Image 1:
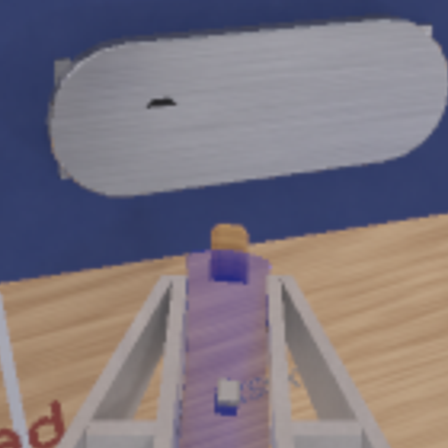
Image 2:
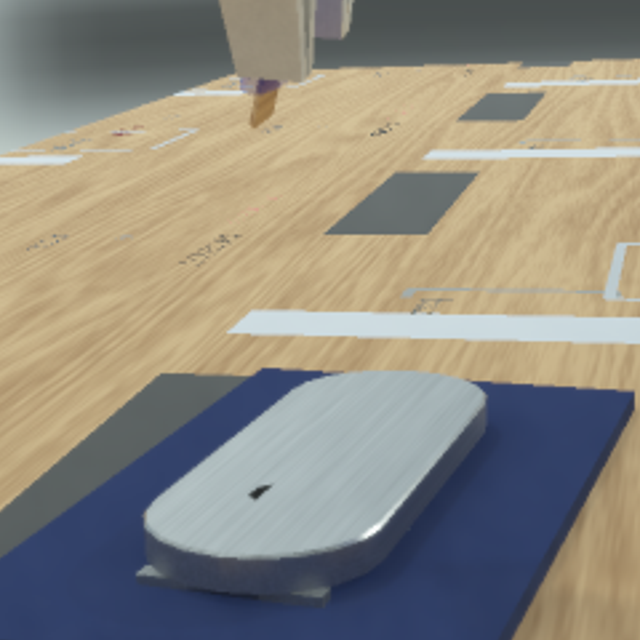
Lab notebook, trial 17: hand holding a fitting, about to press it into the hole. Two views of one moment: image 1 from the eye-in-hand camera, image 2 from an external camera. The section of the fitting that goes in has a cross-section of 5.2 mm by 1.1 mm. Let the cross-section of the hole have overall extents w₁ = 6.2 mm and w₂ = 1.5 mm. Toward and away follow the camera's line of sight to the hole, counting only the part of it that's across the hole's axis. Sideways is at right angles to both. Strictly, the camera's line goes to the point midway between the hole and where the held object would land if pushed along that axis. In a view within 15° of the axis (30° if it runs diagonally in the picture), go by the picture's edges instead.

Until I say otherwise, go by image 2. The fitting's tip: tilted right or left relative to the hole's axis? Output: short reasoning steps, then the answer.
Tip at (258, 121)
10 mm back along its center line: (274, 49)
If it were straight, that would be at (255, 40)
The difference has a component of 17.7 px right
At about 8.26 px/mm, that's 17.7 / 8.26 = 2.1 mm
Its tail end leans asin(2.1 / 10) = 12° that way, so its tip points left
Answer: Left
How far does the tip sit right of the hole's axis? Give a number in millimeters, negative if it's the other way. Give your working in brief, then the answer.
Tip at (258, 121), hole at (258, 491)
Gap along the axis ≈ 48.6 mm
Pushed straight in, it lands at (273, 491)
Its miss has a component of 14.4 px right
Scale that way ≈ 7.61 px/mm
Offset = 14.4 / 7.61 = 1.9 mm
Answer: 1.9
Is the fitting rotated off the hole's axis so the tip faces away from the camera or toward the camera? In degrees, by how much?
23° away
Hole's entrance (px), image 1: (161, 102)
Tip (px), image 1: (230, 227)
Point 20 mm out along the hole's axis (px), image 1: (183, 141)
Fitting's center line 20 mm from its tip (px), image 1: (226, 349)
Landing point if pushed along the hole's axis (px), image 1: (164, 110)
